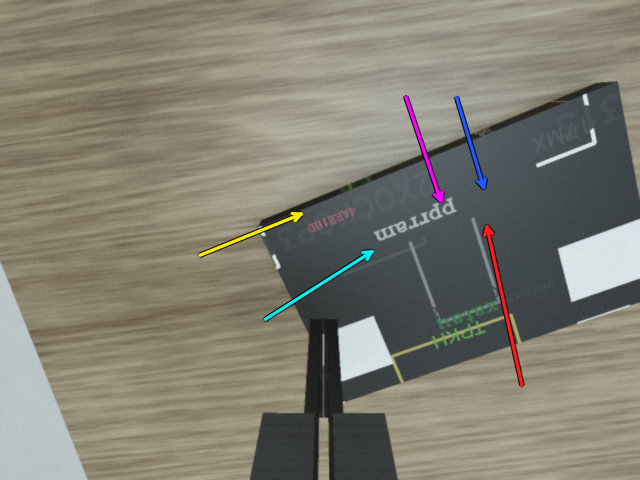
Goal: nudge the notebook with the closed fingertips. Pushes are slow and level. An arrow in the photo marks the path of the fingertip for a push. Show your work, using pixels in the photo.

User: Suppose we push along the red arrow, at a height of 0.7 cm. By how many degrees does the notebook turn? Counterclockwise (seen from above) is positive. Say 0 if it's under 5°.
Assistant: Center of mass: [457, 257]
Path: [521, 385] to [486, 226]
Looking along the push, its line passes 1.5 cm right of the center of mass.
Pushing on the right turns it counterclockwise.
Answer: 23
